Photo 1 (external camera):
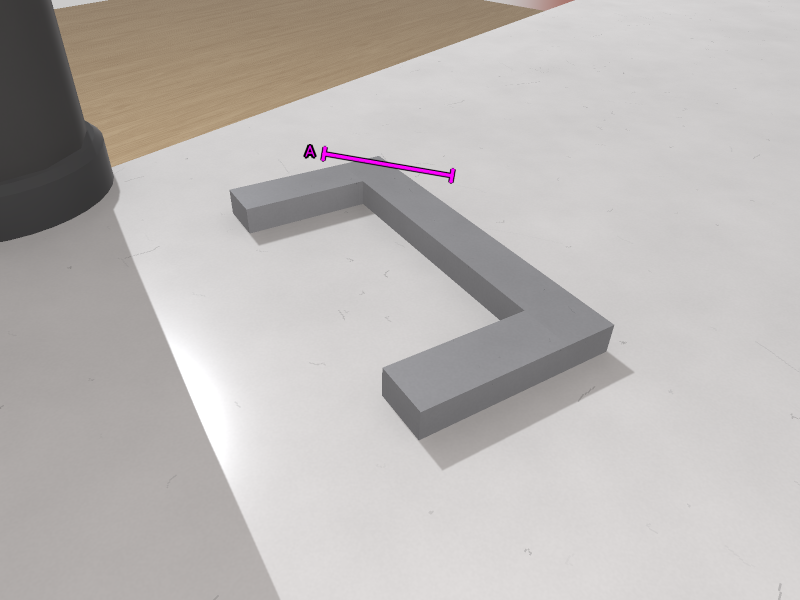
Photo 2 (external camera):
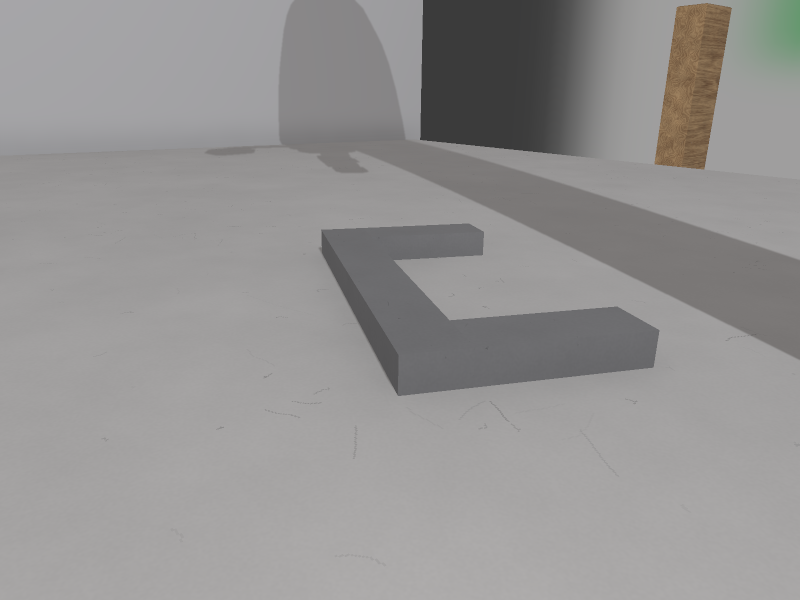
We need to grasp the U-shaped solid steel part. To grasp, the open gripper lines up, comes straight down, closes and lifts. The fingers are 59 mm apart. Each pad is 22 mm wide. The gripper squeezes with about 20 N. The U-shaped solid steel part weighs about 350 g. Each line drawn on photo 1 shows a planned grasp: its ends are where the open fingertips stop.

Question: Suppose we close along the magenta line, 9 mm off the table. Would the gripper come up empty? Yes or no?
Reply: Yes
